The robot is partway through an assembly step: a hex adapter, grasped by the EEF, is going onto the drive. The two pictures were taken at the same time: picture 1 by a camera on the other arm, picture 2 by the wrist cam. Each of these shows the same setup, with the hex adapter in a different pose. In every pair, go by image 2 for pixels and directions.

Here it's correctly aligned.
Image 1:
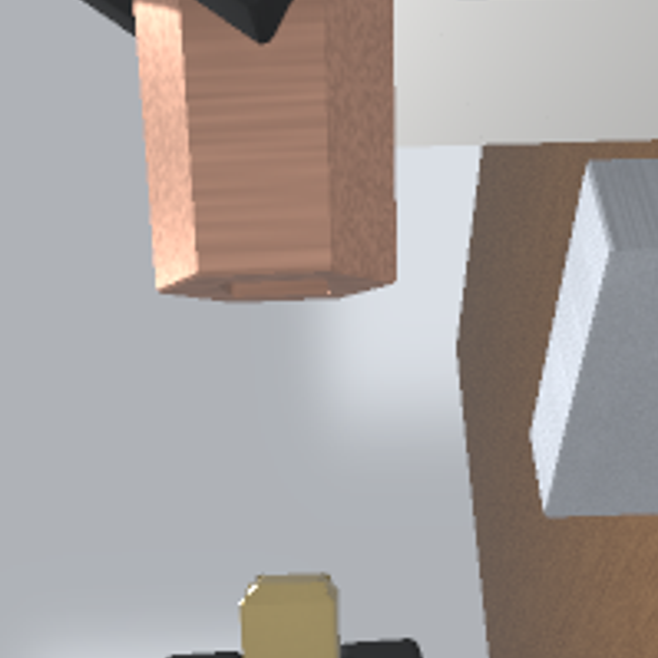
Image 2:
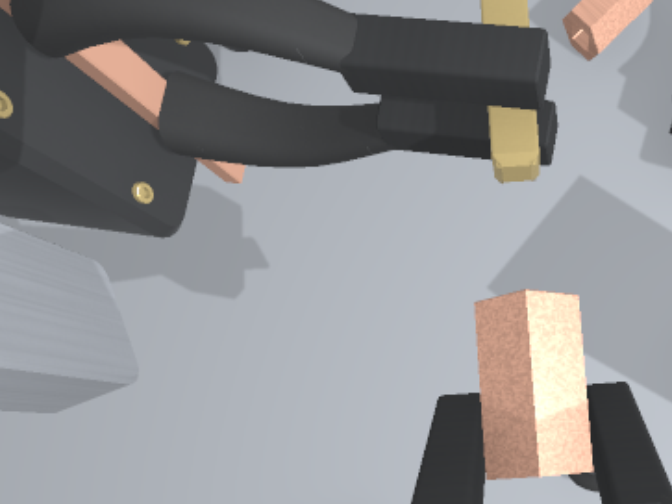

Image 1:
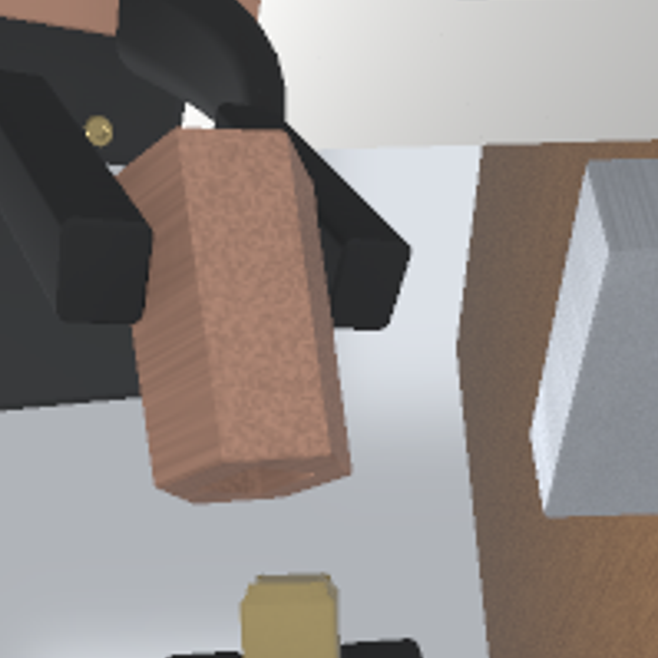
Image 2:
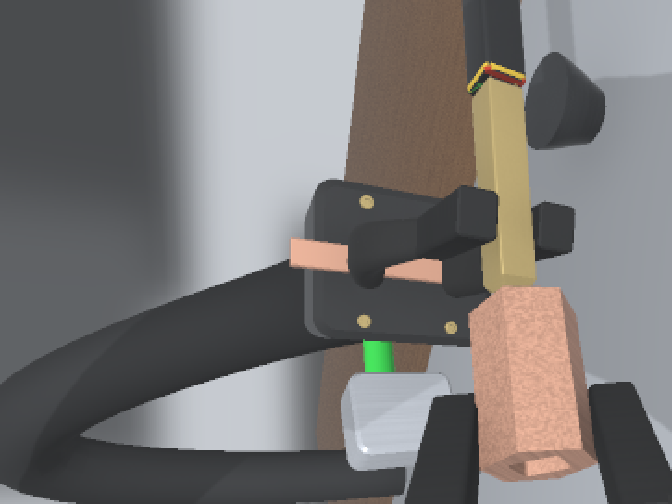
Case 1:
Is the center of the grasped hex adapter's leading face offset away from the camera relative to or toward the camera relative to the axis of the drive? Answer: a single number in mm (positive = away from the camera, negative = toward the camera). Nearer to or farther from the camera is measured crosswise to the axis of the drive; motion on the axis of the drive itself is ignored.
-12
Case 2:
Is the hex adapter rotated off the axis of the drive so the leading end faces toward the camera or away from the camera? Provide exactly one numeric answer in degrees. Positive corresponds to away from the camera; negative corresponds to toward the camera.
16
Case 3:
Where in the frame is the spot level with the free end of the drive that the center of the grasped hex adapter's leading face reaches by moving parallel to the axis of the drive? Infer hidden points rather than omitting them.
(520, 271)
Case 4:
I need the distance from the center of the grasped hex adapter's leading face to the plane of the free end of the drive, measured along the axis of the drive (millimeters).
9 mm

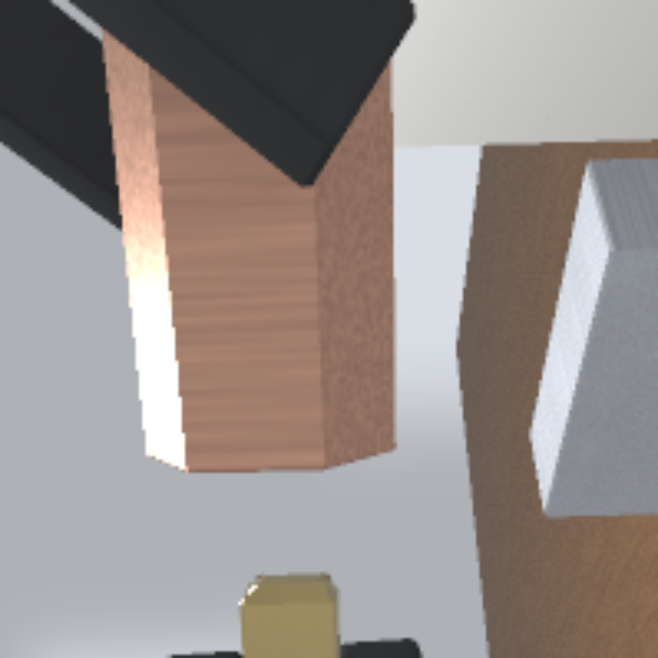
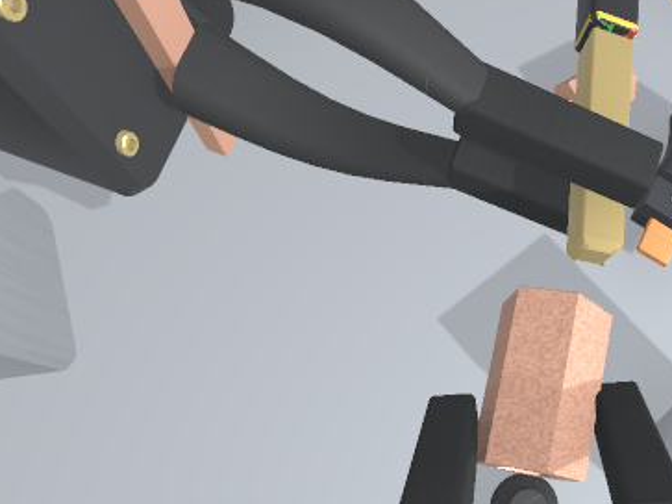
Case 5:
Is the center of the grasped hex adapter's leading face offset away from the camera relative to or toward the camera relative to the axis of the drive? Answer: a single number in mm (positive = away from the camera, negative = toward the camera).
-3
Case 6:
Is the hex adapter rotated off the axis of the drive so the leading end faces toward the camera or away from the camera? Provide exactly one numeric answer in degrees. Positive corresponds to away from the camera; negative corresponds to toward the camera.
2
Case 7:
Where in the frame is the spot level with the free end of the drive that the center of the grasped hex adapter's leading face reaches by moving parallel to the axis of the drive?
(560, 249)
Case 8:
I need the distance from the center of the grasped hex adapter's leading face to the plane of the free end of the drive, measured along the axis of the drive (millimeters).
13 mm

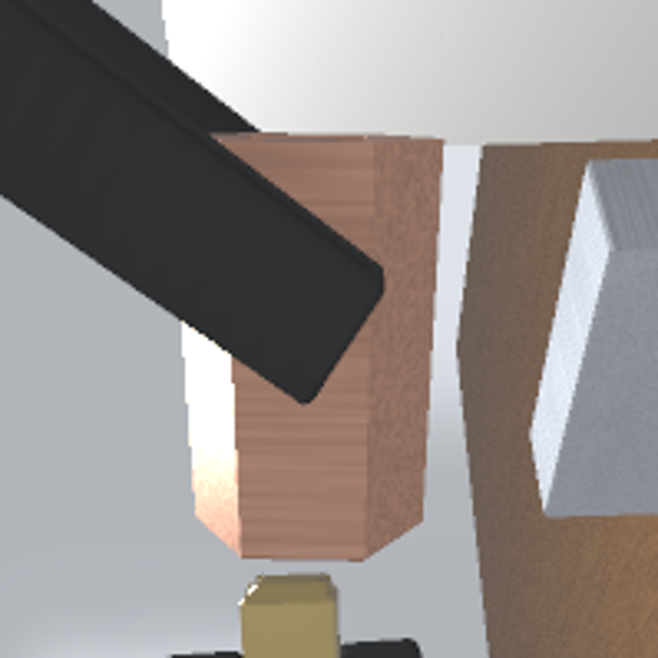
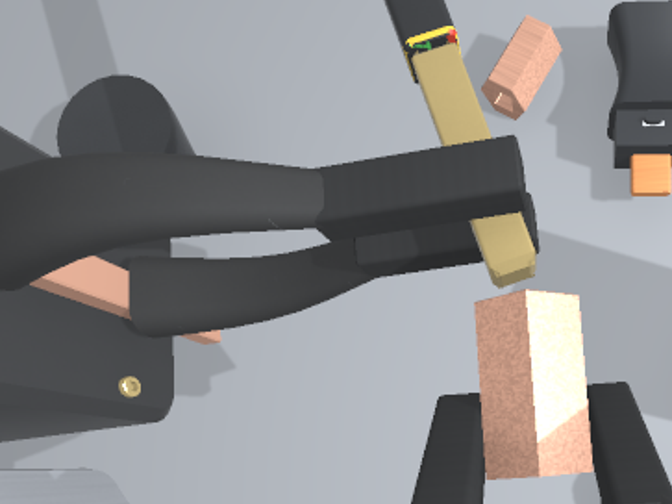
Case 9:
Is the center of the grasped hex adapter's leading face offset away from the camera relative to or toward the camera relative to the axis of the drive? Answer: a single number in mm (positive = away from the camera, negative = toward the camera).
2
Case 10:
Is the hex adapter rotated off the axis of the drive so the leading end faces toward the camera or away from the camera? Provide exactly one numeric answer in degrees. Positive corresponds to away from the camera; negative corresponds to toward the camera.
-2
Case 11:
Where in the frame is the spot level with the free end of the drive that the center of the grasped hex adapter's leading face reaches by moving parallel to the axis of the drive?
(517, 280)
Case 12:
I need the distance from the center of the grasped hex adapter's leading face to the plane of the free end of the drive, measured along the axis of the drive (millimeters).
6 mm

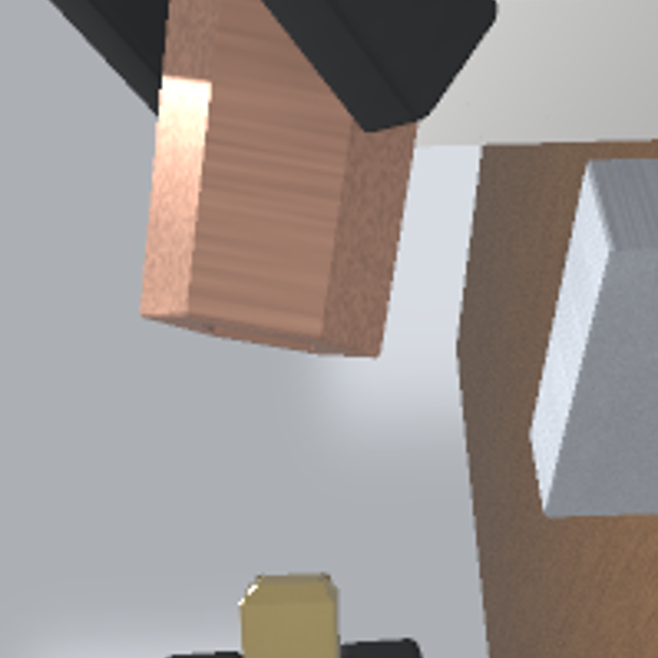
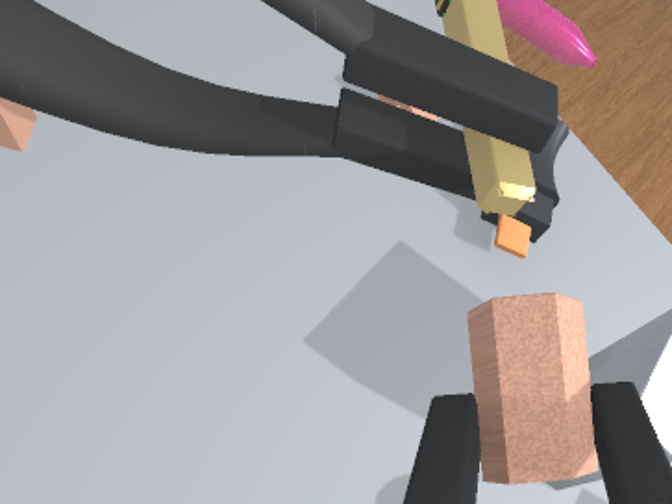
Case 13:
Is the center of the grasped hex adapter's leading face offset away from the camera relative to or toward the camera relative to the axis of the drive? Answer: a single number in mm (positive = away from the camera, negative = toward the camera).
-2
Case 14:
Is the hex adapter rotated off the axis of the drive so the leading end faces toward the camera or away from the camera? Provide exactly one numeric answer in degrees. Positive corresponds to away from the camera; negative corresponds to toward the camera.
-9
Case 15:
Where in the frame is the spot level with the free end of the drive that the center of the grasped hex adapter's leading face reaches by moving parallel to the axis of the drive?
(503, 200)
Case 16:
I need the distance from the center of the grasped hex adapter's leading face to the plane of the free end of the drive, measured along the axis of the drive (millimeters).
23 mm

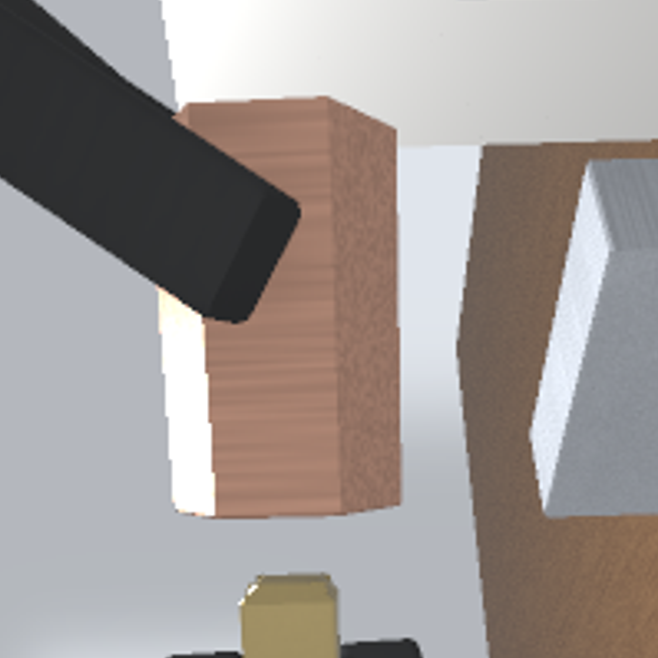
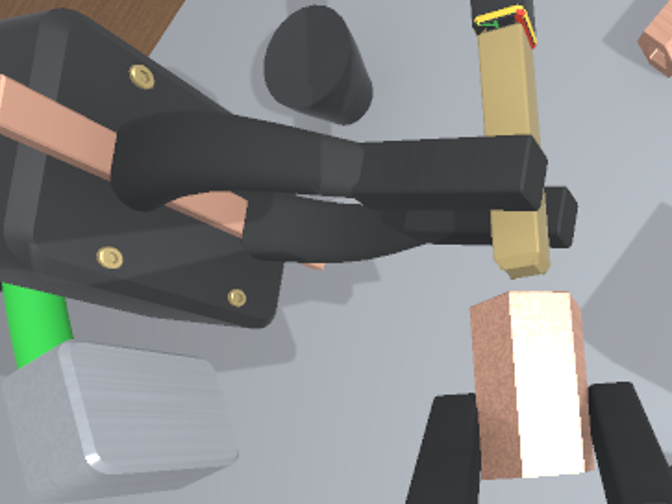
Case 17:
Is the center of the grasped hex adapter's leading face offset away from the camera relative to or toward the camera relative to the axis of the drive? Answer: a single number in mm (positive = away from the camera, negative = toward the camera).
0
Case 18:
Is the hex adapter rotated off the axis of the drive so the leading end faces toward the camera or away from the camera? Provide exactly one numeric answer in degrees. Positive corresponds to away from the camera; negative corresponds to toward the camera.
0
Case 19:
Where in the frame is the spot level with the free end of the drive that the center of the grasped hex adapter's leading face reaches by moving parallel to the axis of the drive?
(523, 272)
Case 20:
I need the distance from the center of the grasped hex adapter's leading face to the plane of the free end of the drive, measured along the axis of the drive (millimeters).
7 mm
